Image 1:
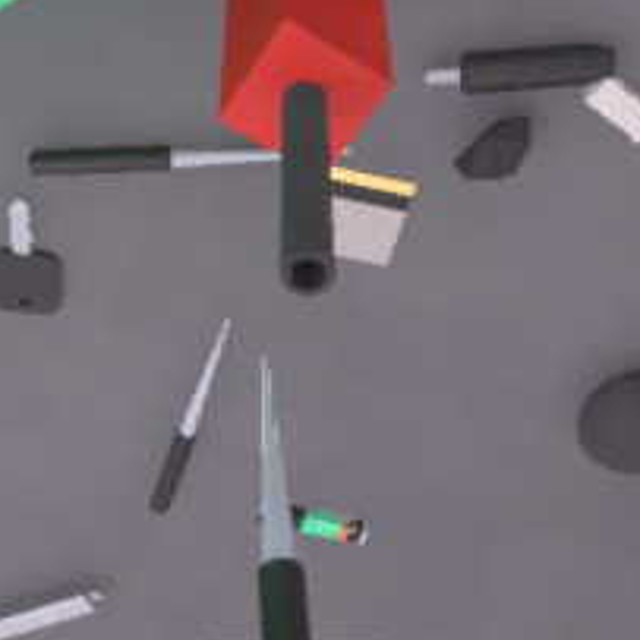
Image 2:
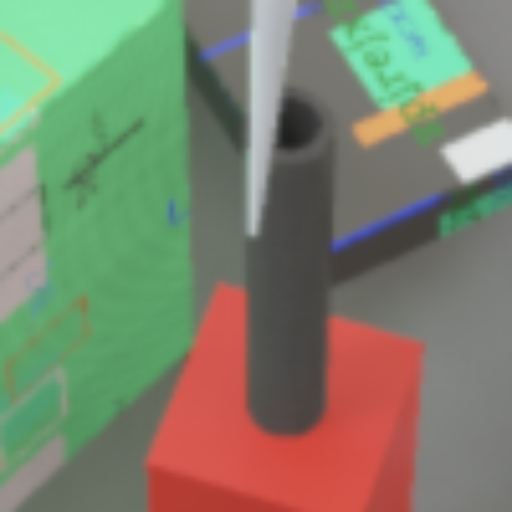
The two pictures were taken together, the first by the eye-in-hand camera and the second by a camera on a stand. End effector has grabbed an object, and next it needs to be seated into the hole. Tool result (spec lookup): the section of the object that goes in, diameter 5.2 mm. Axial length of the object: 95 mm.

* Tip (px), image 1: [264, 358]
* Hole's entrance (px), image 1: [307, 274]
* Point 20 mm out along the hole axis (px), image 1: [308, 345]
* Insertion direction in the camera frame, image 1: [0.00, -0.71, 0.70]
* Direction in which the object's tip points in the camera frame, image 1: [-0.06, -0.69, 0.72]
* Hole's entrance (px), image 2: [290, 124]
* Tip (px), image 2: [252, 232]
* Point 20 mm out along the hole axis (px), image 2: [291, 16]
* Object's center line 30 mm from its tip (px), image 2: [269, 58]
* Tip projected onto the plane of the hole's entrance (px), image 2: [252, 256]
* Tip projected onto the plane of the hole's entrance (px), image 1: [264, 342]

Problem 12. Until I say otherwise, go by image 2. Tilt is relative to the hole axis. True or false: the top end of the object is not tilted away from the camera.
False

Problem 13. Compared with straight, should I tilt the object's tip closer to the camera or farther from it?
Farther from the camera.

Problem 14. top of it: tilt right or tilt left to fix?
left

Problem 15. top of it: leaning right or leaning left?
right

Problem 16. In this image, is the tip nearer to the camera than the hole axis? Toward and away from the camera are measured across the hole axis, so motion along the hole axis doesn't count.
Yes

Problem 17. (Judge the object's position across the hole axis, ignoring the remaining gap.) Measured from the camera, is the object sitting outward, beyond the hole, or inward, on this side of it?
Inward
